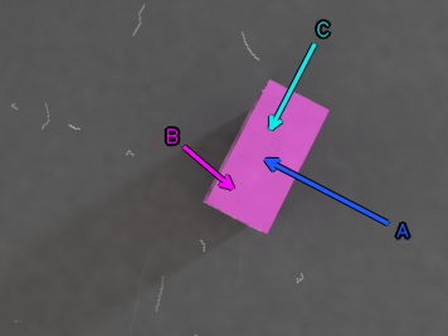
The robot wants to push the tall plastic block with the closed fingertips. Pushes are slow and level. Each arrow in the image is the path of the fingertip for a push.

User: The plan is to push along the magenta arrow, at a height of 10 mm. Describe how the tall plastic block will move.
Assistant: It slides, and turns counterclockwise by about 30° (seen from above).
